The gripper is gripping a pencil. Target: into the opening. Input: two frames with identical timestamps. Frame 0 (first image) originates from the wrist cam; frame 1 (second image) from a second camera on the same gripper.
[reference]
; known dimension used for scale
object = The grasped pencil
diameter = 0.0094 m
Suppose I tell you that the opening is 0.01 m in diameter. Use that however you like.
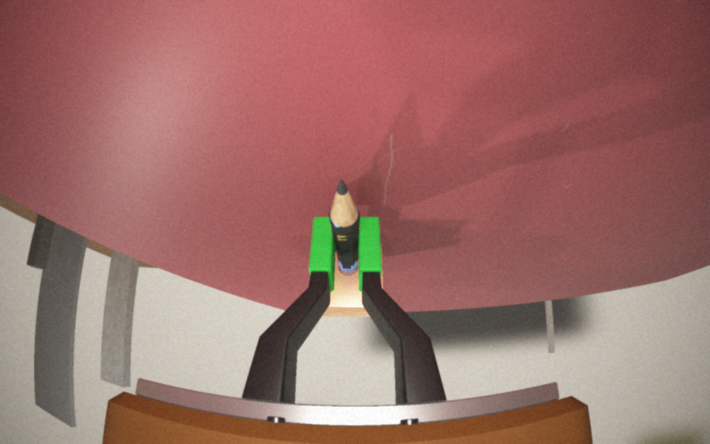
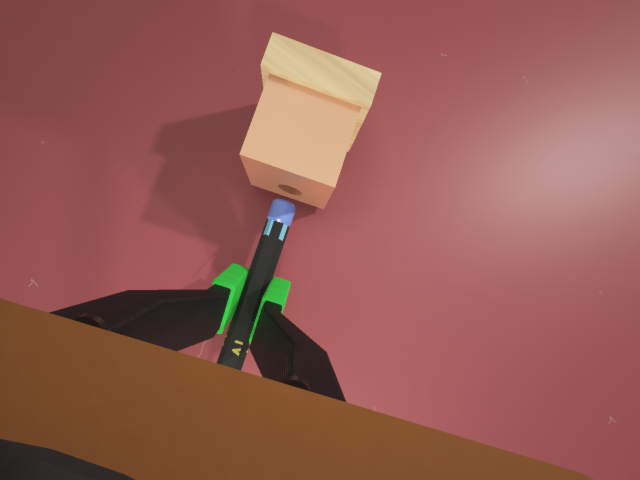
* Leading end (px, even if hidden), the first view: (348, 264)
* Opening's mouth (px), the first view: (348, 266)
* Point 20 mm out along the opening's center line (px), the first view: (347, 257)
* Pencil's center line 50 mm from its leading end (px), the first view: (345, 232)
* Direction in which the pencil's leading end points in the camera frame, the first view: [0.00, 0.35, 0.94]
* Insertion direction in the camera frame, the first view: [0.00, 0.35, 0.94]
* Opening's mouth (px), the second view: (290, 190)
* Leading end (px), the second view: (285, 202)
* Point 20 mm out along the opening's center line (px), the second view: (273, 238)
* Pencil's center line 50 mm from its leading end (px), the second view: (242, 327)
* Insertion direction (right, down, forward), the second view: [0.31, -0.95, 0.11]
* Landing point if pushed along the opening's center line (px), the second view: (289, 189)
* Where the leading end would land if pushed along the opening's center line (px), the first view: (348, 266)
